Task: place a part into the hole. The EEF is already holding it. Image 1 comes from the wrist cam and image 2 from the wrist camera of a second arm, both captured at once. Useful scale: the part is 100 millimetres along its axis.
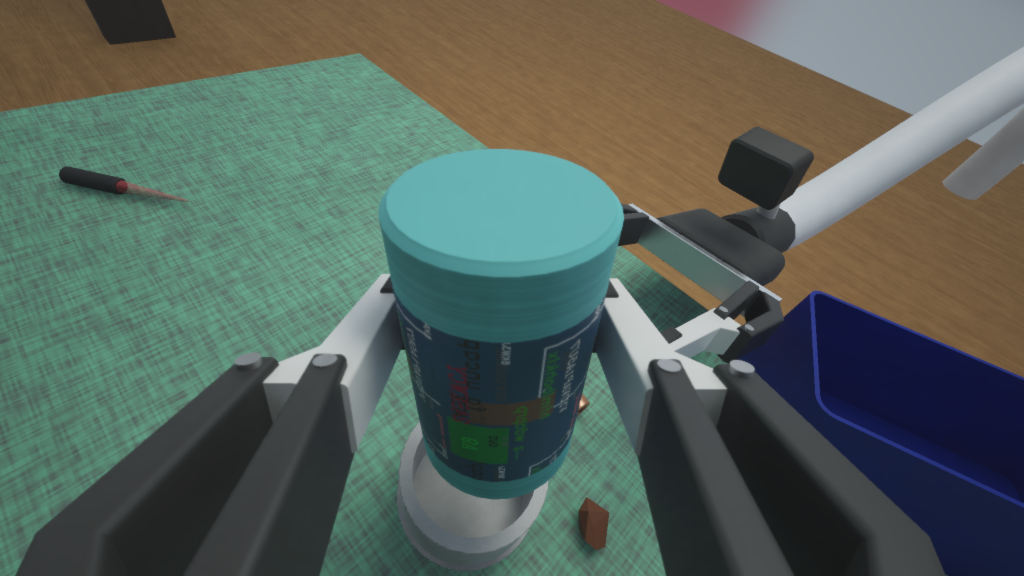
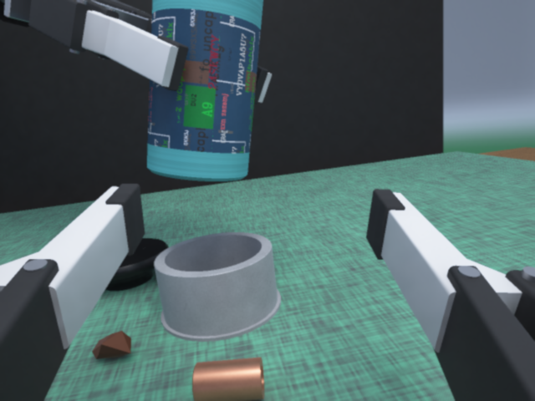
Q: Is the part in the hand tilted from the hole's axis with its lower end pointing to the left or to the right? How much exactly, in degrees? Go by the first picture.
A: 10.3° right

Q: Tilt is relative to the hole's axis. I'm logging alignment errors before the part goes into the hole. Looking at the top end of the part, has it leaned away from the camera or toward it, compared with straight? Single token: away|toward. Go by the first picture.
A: away

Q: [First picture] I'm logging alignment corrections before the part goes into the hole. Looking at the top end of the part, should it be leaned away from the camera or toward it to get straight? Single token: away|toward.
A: toward

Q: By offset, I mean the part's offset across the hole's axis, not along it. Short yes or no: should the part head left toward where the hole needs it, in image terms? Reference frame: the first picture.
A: Yes

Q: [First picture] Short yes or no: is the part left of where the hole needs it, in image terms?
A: No
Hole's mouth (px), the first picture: (476, 466)
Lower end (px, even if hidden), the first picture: (497, 426)
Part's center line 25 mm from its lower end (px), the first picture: (498, 387)
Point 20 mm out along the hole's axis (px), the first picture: (481, 451)
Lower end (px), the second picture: (198, 172)
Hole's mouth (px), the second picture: (213, 251)
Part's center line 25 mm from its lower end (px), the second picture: (200, 128)
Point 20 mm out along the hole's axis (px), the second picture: (209, 219)
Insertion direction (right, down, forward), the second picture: [0.11, 0.97, 0.23]
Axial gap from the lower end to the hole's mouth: 4.93 cm
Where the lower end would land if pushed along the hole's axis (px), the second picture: (210, 252)
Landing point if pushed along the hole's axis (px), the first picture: (482, 466)
